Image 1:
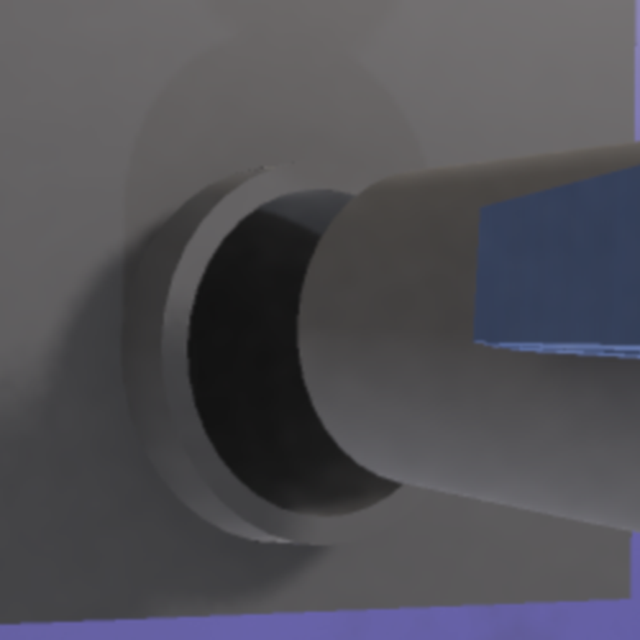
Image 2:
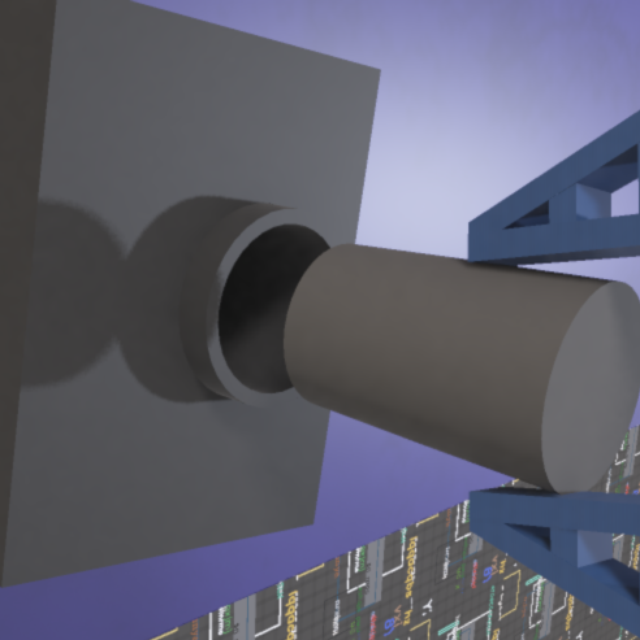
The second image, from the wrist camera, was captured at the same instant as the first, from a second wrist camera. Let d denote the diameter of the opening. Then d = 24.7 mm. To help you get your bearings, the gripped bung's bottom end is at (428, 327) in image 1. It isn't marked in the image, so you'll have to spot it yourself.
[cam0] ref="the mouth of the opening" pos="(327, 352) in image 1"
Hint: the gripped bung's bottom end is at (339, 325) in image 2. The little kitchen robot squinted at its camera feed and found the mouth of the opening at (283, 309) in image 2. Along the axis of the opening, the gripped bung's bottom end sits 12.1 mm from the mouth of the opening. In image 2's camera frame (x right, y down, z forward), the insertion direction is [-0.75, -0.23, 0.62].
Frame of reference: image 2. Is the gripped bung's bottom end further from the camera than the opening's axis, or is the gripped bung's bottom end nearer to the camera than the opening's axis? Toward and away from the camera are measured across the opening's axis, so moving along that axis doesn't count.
nearer
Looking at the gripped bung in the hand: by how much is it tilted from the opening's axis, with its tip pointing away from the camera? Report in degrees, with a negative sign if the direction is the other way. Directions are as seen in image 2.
-4
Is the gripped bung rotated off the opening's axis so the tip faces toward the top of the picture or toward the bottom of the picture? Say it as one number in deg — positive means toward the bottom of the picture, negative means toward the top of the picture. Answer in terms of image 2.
1
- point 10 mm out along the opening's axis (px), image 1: (408, 348)
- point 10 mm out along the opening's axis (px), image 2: (334, 323)
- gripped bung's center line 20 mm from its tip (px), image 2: (463, 356)
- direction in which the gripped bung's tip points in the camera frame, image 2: [-0.78, -0.23, 0.58]
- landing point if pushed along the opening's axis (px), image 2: (276, 308)
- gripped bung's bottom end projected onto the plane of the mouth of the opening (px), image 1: (329, 333)
